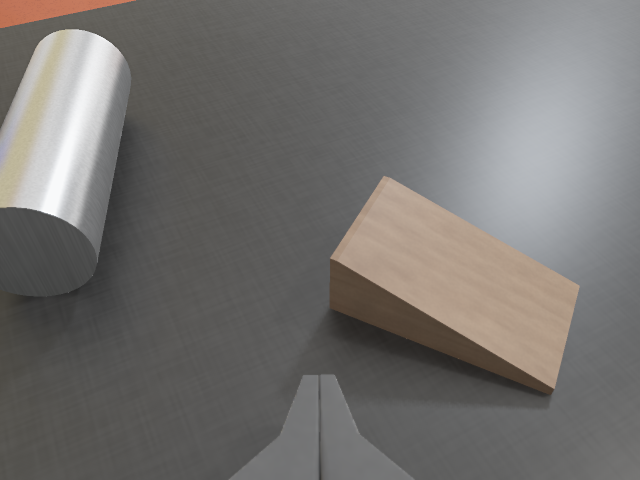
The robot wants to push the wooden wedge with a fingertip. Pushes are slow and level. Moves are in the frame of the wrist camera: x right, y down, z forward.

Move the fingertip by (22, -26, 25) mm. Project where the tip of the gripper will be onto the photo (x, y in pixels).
(400, 282)

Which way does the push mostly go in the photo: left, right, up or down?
up

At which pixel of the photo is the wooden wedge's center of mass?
(431, 274)

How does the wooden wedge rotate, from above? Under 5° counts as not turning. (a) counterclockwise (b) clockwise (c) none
b
